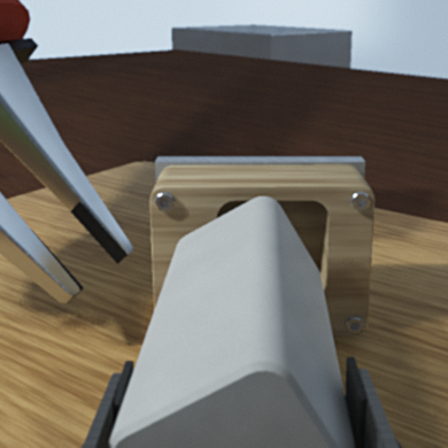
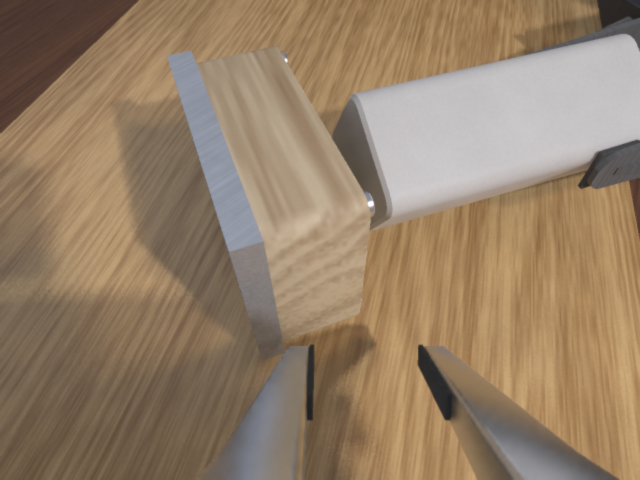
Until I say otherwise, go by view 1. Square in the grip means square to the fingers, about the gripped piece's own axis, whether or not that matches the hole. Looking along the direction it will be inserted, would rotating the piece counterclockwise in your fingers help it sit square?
No
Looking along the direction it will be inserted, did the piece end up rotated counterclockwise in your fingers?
Yes
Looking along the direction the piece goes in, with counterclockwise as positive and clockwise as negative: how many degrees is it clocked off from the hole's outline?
30°
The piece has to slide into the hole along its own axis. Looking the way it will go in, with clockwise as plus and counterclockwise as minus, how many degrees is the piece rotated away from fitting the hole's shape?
-30°
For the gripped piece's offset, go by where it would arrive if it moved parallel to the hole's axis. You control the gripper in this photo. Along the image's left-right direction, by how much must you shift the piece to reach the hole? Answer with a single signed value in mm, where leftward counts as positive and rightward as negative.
-8.6 mm
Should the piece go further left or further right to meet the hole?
right
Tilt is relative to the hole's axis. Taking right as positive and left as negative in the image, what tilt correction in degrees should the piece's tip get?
-2°
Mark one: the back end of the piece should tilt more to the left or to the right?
right
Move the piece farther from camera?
Yes
